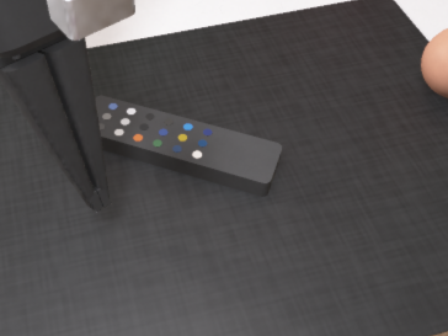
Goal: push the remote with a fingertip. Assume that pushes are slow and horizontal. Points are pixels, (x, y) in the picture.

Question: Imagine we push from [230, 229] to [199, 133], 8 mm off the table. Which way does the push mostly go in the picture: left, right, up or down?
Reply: up

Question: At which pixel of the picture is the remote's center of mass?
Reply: [177, 143]

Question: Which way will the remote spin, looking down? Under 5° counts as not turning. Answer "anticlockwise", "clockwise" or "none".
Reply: anticlockwise
